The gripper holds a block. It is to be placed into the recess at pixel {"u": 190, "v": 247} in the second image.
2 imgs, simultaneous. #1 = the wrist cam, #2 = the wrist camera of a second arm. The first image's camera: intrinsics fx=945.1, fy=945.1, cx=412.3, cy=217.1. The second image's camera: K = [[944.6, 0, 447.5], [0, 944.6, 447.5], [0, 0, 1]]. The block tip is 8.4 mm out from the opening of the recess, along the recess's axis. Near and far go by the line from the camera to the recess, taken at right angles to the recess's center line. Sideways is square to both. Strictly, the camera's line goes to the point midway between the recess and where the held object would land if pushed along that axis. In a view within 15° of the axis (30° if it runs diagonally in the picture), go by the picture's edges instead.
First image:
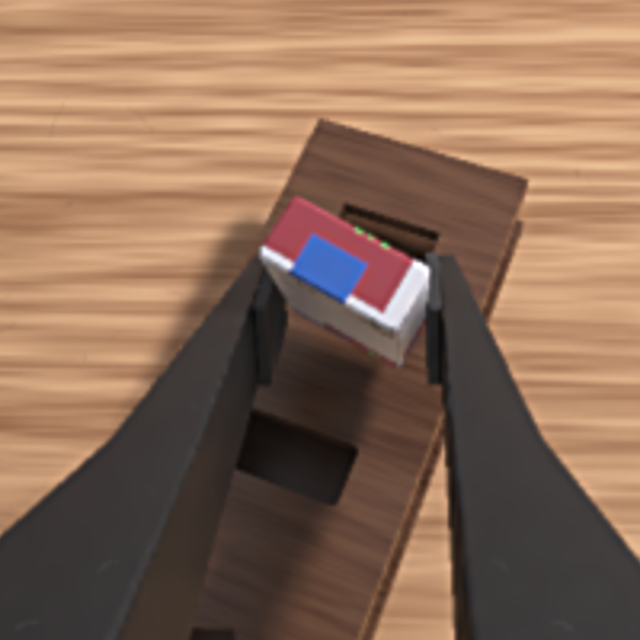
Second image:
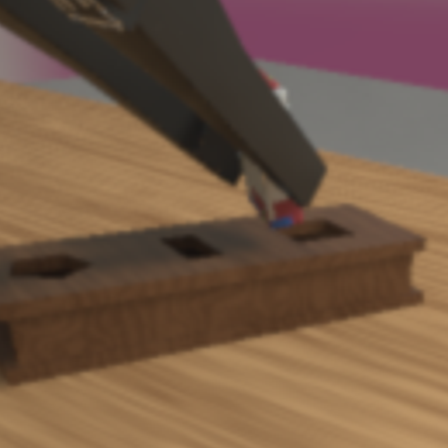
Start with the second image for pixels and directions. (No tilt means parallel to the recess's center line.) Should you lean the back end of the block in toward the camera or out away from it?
away

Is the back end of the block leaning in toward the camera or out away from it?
toward

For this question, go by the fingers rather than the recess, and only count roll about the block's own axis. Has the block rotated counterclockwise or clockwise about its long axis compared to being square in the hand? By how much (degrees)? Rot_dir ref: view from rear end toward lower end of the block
Clockwise, 30°

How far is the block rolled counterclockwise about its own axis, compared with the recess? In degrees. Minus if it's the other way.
-9

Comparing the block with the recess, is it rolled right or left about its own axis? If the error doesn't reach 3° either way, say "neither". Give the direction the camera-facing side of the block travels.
Left

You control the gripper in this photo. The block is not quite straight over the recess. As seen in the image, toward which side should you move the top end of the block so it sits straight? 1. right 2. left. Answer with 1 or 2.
1

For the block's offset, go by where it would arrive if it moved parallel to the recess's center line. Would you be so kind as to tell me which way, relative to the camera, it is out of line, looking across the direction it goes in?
Away from the camera

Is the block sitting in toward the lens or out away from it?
out
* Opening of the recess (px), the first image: (287, 454)
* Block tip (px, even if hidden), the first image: (358, 314)
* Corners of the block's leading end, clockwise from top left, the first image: (320, 263), (423, 321), (397, 366), (293, 307)
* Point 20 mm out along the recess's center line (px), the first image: (267, 419)
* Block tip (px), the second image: (275, 211)
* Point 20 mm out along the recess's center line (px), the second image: (185, 177)
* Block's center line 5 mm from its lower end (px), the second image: (273, 195)
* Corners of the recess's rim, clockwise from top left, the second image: (157, 238), (193, 234), (225, 255), (188, 261)
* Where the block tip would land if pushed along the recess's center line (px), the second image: (276, 239)
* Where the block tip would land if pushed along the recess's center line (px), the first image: (362, 332)
